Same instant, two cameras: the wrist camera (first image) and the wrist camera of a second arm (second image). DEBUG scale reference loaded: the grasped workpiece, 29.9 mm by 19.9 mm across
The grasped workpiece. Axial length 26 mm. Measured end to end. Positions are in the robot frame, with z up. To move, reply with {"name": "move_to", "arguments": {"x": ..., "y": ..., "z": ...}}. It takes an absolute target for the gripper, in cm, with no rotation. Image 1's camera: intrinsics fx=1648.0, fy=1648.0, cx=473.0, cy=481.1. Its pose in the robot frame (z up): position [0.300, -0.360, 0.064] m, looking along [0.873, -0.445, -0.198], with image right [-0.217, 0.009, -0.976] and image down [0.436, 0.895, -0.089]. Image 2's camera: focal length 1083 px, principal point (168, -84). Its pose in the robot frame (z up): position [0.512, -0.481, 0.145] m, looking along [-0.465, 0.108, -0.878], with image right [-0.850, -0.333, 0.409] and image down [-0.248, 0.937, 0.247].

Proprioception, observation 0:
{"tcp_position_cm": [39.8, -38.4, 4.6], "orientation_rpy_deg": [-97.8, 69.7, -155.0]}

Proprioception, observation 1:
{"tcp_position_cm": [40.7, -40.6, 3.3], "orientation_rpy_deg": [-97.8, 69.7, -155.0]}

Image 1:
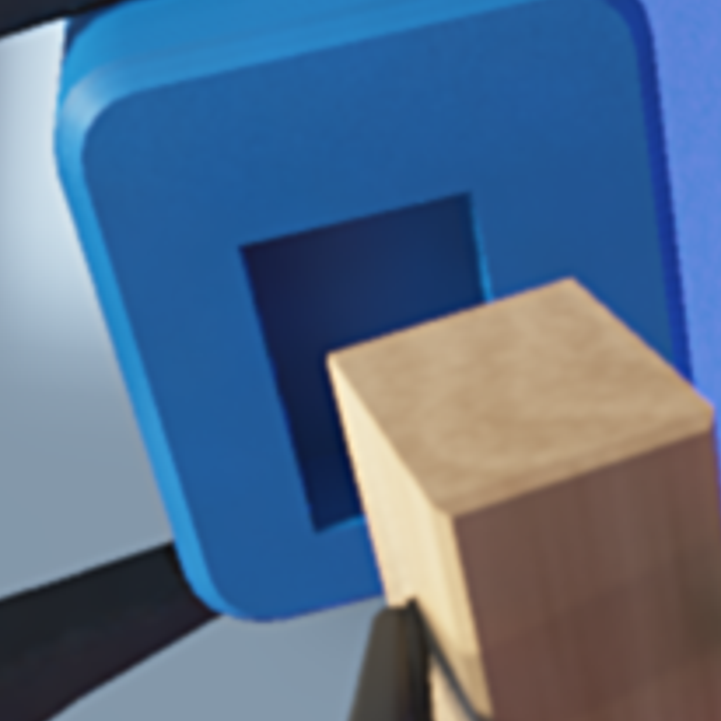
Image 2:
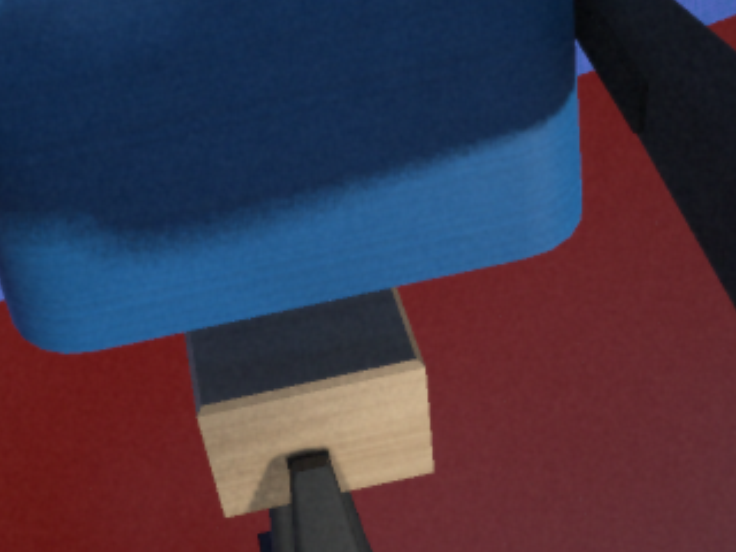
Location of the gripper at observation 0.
[39.8, -38.4, 4.6]
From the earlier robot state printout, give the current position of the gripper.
[40.7, -40.6, 3.3]
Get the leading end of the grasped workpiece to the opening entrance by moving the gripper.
{"name": "move_to", "arguments": {"x": 42.7, "y": -42.7, "z": 3.7}}
